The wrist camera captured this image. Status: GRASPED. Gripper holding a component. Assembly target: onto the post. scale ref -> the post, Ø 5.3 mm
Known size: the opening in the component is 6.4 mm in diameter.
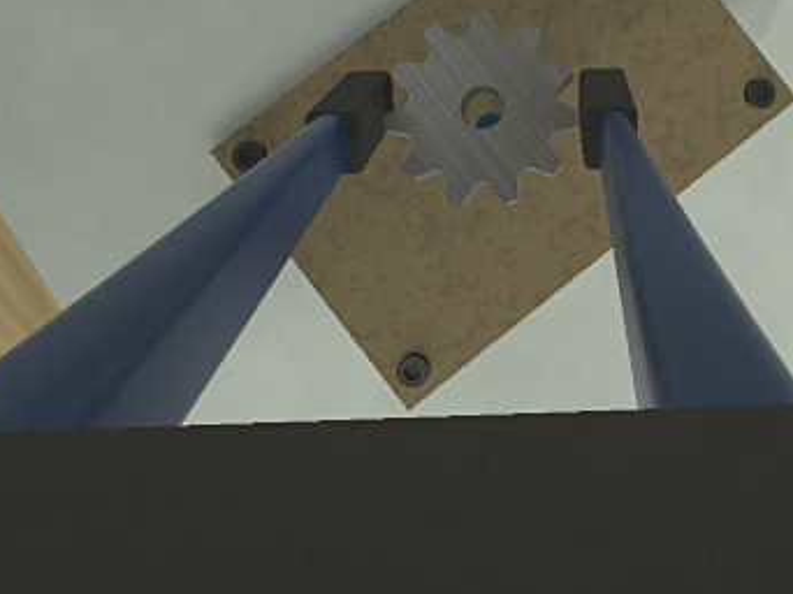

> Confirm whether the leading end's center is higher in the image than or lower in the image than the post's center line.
Higher
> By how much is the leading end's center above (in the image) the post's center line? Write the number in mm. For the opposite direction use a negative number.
2
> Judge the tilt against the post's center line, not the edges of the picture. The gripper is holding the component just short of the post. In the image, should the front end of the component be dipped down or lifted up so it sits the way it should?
up
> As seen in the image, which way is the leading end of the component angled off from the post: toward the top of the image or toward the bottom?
bottom
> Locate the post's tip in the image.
(491, 128)
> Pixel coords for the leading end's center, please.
(487, 113)
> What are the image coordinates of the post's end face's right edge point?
(505, 128)
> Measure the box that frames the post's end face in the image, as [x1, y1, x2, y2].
[477, 114, 505, 141]
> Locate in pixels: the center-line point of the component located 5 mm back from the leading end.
(484, 109)
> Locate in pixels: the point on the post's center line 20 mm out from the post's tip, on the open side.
(481, 128)
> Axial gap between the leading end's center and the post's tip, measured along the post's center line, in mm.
Can't tell exactly from nearly end-on: about 5 to 21 mm. A look from the side would settle it.
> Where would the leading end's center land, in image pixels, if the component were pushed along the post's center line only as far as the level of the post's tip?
(492, 114)
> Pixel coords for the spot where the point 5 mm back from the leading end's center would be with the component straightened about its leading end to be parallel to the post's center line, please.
(484, 113)
